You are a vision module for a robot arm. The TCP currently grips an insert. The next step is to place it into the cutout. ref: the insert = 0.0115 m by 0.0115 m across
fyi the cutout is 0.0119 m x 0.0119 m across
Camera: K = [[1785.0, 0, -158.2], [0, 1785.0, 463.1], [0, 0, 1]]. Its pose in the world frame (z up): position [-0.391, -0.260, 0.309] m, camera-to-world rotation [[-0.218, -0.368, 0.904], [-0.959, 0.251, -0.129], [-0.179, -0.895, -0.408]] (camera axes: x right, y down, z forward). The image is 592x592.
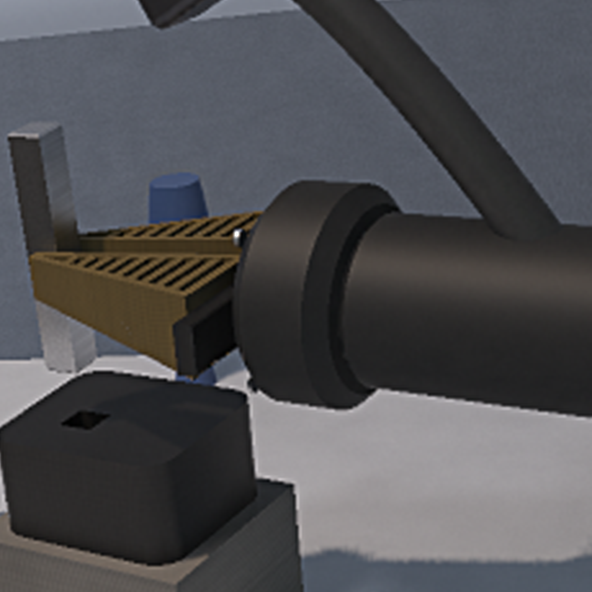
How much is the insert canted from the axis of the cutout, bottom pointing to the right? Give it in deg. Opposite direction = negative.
1
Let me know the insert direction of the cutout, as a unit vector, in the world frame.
[0.00, 0.00, -1.00]
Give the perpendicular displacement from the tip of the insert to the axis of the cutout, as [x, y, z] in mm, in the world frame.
[-1.5, -1.2, 0.0]
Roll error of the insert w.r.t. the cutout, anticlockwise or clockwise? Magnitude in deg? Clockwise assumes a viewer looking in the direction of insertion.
Can't tell exactly from this view: probably between 13° clockwise and 19° anticlockwise. A closer look or another angle would help.
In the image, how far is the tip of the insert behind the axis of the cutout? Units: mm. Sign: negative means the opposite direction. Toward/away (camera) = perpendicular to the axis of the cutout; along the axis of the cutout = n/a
1.1
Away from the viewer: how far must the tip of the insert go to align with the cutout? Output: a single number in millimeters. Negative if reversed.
-1.1
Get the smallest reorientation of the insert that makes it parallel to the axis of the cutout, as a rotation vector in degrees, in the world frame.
[1, 1, 0]
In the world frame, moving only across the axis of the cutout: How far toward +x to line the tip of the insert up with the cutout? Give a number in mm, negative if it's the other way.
-1.5
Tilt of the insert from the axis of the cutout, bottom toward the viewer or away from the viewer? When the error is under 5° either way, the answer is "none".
none
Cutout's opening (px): (84, 419)
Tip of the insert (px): (72, 365)
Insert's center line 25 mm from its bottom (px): (60, 291)
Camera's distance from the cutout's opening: 56.9 cm
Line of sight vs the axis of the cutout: 66°
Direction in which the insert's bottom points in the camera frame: [0.20, 0.88, 0.42]
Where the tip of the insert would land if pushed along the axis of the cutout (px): (79, 419)
